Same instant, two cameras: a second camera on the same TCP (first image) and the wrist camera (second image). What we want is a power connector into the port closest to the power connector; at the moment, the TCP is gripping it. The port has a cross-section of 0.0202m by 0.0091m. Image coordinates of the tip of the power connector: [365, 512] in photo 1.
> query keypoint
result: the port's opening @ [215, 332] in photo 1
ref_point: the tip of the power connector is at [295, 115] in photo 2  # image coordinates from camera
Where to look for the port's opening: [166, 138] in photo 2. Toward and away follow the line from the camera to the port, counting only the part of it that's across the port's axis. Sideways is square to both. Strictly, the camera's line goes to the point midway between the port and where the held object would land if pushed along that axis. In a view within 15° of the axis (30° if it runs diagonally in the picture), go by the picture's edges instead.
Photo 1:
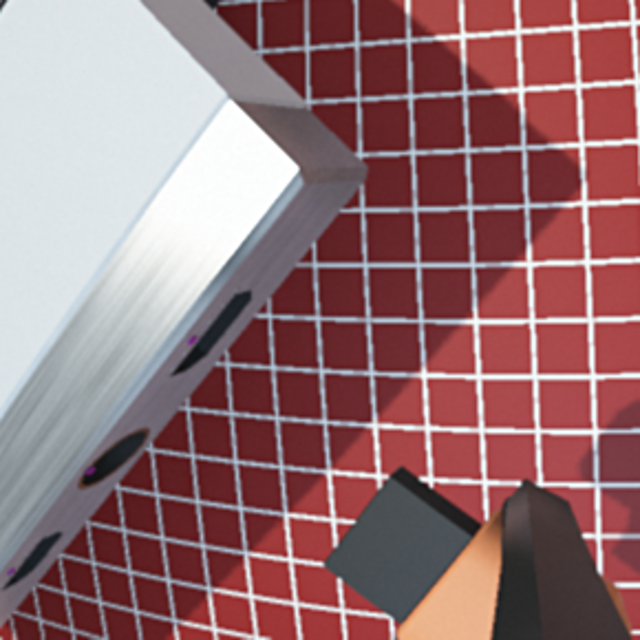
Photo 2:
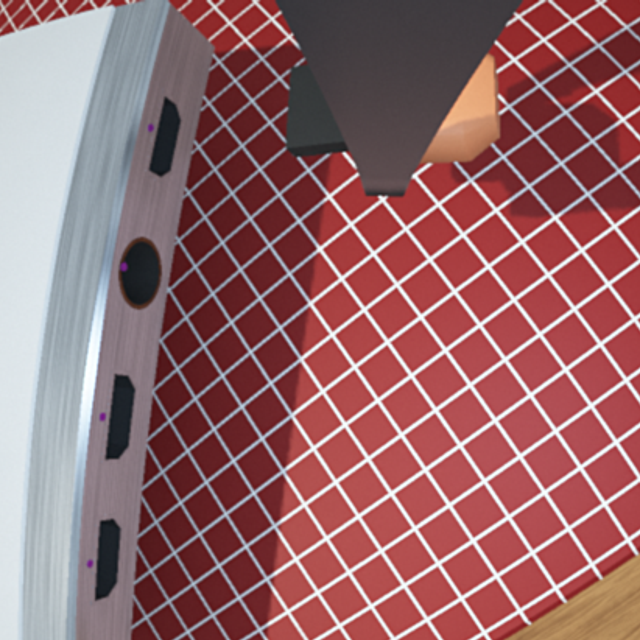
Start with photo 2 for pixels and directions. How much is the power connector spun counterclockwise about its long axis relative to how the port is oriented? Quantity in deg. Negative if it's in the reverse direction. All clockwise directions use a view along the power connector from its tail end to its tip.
0.0
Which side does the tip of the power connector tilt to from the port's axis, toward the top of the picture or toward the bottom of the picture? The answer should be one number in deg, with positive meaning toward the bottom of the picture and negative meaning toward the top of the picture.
+5.7
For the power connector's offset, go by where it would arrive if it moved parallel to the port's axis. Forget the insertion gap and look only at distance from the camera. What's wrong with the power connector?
Too close to the camera.
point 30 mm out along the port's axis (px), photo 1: [344, 462]
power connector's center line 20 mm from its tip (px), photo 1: [472, 591]
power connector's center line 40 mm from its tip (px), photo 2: [484, 97]
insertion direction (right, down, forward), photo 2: [-0.94, -0.15, 0.30]
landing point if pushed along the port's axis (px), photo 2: [149, 125]
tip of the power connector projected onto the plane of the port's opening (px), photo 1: [192, 337]
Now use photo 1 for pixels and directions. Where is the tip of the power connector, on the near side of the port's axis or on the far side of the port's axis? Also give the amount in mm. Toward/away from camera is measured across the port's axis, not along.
near side, 7 mm
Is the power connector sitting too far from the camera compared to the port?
No
